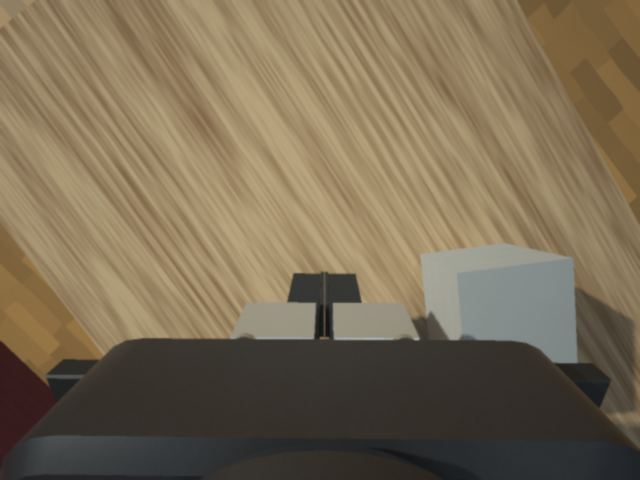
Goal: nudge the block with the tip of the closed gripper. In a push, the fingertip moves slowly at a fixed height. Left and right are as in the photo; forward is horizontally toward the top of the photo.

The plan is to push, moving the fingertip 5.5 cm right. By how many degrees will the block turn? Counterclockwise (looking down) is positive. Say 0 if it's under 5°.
-17

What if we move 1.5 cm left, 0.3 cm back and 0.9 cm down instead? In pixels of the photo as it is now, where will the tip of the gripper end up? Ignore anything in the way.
(288, 287)
